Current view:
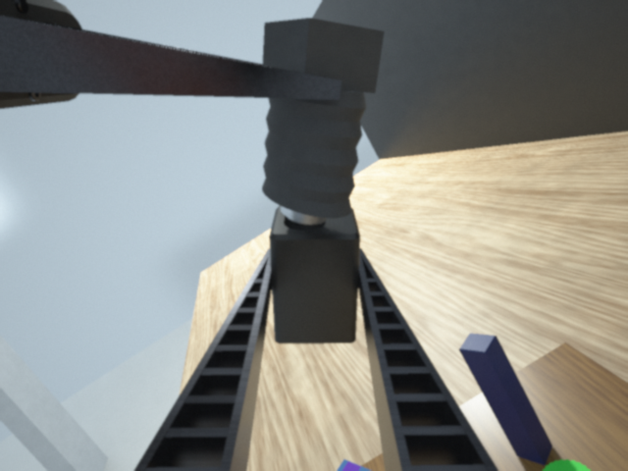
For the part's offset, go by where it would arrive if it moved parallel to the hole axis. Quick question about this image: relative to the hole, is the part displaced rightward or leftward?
It's displaced leftward.
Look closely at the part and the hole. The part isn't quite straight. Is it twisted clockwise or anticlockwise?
anticlockwise
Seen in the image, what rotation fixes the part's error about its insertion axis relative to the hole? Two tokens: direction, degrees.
clockwise 28
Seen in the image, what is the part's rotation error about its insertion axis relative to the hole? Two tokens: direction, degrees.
anticlockwise 28
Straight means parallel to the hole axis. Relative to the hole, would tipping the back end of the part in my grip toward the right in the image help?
No
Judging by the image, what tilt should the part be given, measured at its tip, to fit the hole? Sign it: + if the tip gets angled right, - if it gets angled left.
6°
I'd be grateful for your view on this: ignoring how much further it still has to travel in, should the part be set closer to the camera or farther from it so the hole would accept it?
farther
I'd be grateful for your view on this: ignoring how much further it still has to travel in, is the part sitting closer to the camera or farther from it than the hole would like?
closer
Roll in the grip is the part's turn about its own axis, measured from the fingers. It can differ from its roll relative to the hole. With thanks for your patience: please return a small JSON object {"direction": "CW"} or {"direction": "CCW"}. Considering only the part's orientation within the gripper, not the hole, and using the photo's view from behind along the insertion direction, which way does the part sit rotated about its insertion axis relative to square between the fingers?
{"direction": "CCW"}
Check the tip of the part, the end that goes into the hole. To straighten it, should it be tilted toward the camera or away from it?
Away from it
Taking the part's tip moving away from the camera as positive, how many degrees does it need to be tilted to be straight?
2°
